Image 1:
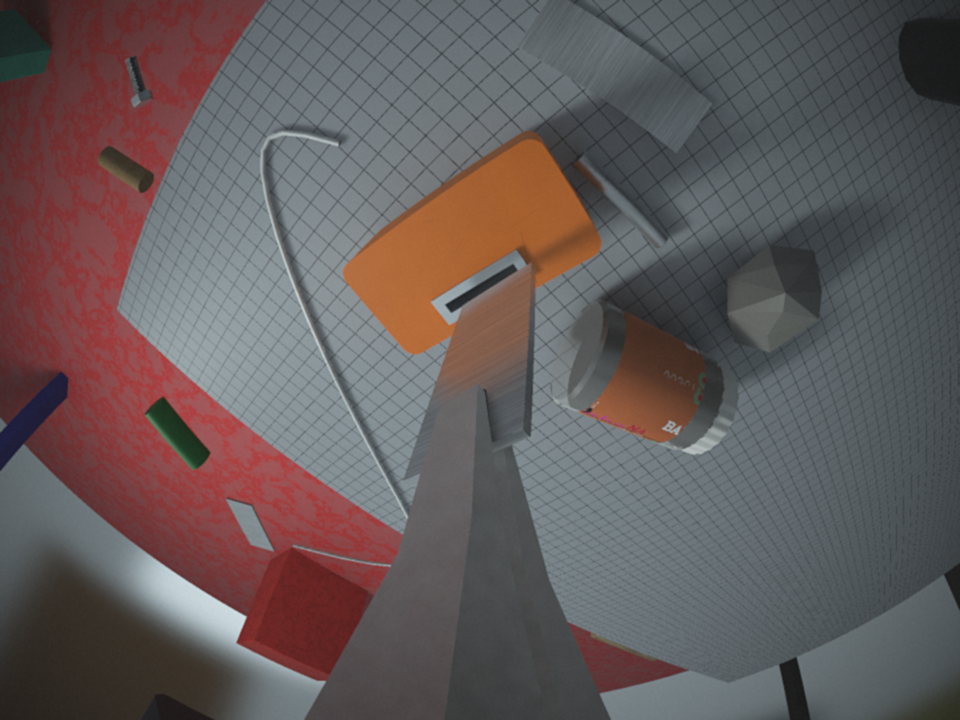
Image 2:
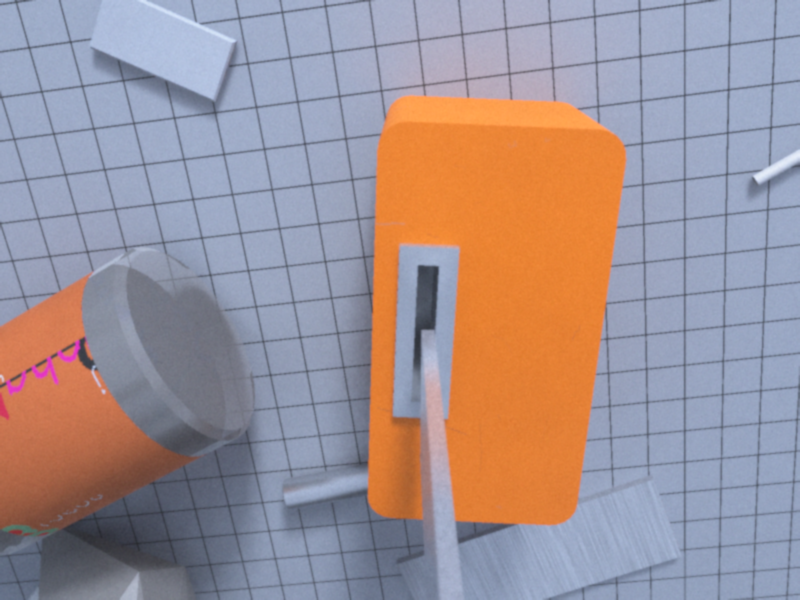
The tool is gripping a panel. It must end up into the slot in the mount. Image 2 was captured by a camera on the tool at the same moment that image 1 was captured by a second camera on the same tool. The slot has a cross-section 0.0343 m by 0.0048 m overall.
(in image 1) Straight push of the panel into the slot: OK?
No. Twist the panel 2° clockwise, as seen from its tail end. Shift the panel 6.4 mm to the left and 7.5 mm further from the camera. Then guide it straight in.
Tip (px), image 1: [498, 286]
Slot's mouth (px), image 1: [481, 289]
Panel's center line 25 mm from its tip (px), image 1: [491, 317]
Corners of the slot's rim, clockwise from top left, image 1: [444, 304], [513, 263], [519, 273], [451, 313]
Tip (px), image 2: [427, 397]
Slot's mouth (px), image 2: [424, 336]
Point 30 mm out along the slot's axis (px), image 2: [425, 398]
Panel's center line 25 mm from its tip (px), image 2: [431, 458]
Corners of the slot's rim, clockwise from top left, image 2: [417, 264], [439, 265], [431, 402], [411, 401]
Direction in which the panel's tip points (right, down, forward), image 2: [0.00, -0.35, 0.94]
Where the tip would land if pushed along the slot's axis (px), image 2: [426, 374]
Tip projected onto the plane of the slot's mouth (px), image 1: [499, 275]
